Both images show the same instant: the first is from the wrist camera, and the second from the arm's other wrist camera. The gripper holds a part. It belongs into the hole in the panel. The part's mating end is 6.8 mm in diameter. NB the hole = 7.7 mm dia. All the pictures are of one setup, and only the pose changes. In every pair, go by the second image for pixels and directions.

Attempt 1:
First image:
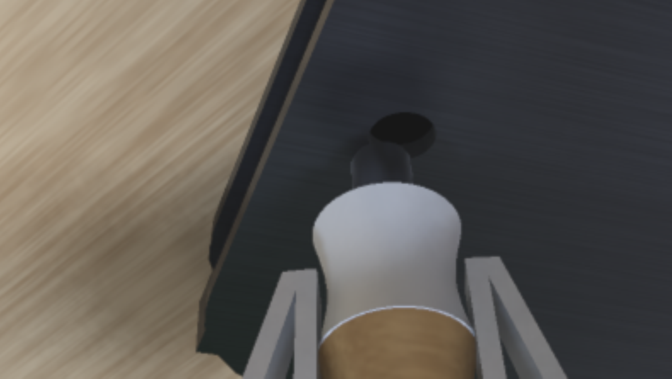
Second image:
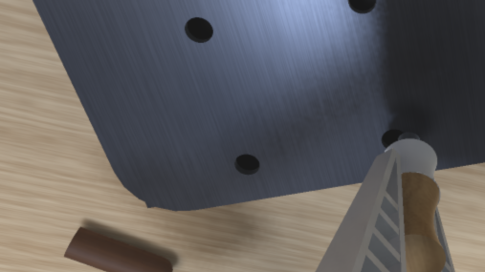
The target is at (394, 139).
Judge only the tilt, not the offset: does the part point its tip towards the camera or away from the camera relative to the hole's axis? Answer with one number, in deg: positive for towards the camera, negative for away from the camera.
1

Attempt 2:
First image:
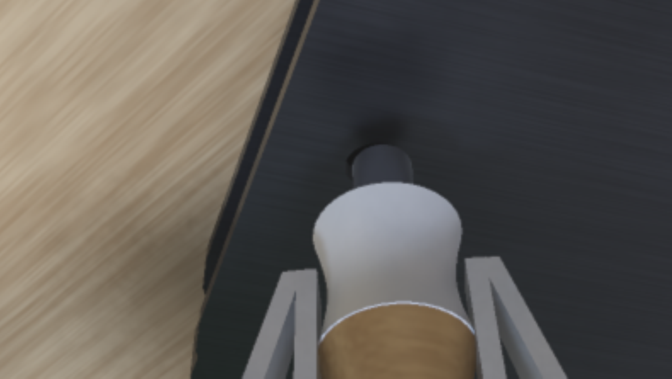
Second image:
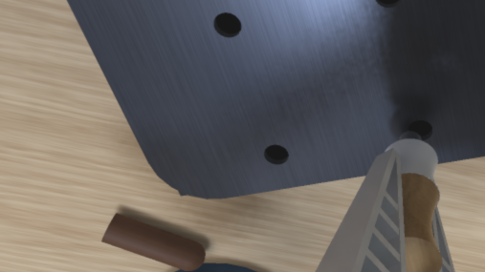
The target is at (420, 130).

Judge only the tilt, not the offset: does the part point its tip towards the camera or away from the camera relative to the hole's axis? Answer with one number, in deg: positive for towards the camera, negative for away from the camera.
0

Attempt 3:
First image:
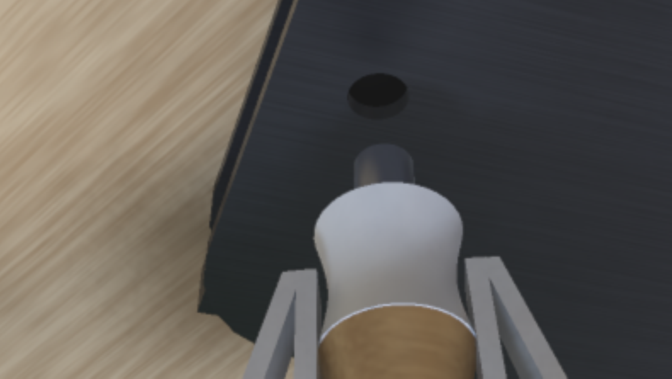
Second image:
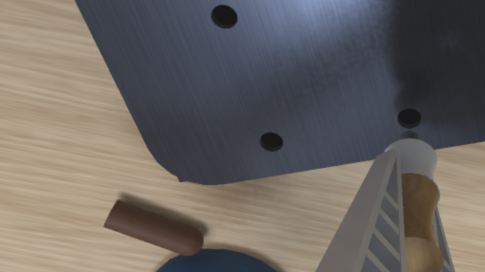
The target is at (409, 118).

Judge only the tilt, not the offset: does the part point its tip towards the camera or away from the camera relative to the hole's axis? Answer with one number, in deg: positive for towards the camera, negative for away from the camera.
0

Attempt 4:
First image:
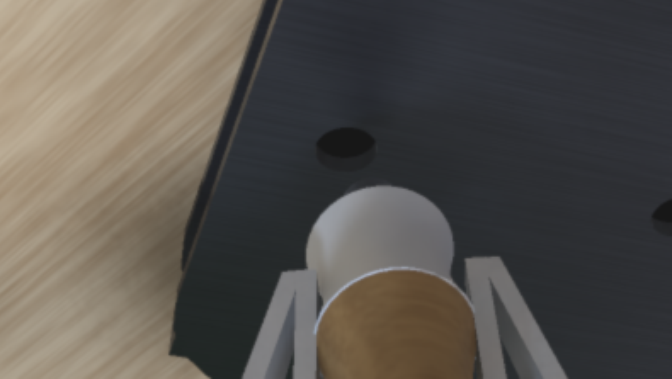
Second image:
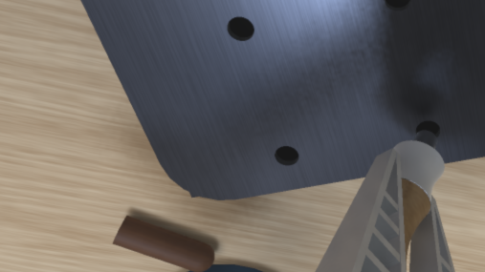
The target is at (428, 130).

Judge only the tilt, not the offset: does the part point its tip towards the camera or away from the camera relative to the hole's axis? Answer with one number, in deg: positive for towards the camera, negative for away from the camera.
5

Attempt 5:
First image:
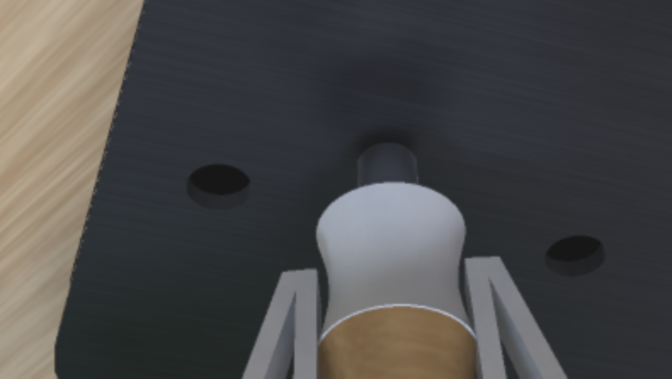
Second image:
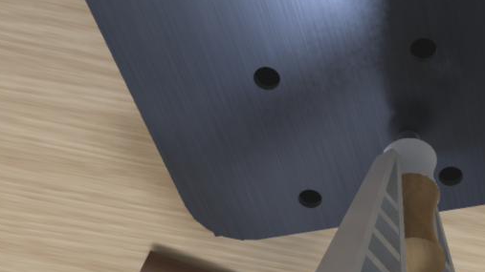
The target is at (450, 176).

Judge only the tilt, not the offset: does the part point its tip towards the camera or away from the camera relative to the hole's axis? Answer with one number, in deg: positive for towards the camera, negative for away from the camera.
1

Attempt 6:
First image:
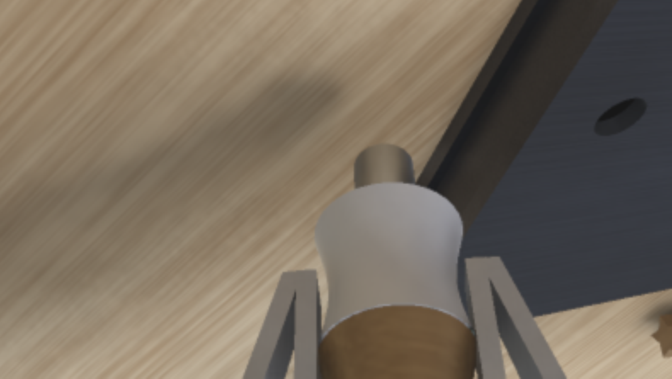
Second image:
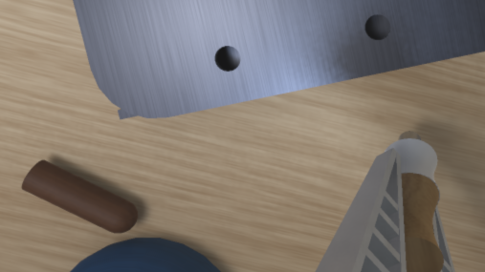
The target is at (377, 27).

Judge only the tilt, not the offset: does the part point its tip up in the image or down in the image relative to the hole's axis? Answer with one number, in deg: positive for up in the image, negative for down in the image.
22
